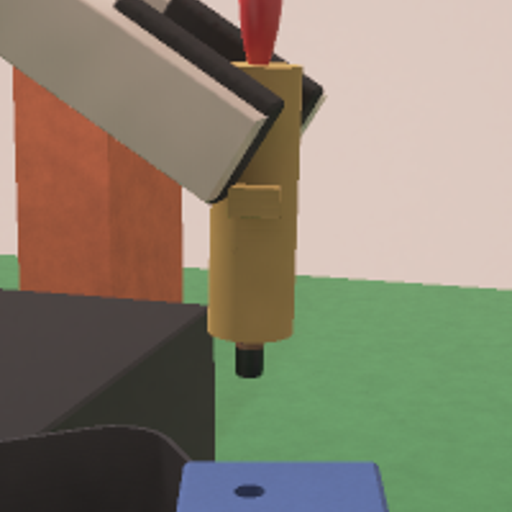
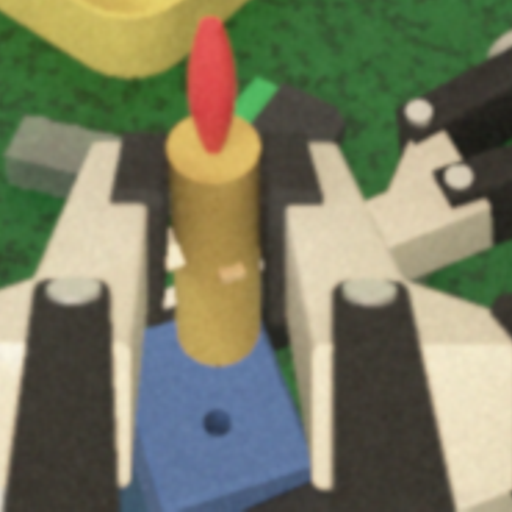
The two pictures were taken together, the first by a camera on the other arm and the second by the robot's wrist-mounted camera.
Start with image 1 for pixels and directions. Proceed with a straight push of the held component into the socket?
Yes. It's lined up and straight, so guide it straight in.
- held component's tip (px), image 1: (249, 374)
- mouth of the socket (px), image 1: (249, 491)
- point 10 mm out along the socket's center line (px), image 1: (249, 419)
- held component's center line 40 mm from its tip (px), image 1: (258, 67)
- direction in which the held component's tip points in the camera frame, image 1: [-0.03, 0.99, 0.15]
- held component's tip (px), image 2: (218, 355)
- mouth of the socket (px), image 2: (217, 423)
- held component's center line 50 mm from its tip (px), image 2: (211, 88)
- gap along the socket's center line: 16.2 mm
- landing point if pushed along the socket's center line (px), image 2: (217, 423)
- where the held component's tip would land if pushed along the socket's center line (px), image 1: (249, 491)
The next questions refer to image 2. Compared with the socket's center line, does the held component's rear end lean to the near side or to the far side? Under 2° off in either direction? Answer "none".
none
